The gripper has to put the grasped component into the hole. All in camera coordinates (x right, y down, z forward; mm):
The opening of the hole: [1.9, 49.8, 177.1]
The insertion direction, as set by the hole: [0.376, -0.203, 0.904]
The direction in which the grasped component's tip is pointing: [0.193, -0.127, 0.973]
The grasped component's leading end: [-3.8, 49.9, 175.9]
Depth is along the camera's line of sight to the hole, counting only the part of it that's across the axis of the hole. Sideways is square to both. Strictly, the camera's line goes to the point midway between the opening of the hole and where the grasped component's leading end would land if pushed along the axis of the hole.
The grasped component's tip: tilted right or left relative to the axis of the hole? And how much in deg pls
6° left
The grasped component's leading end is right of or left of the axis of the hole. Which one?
Left
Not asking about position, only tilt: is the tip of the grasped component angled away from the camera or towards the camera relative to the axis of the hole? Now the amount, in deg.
11° away
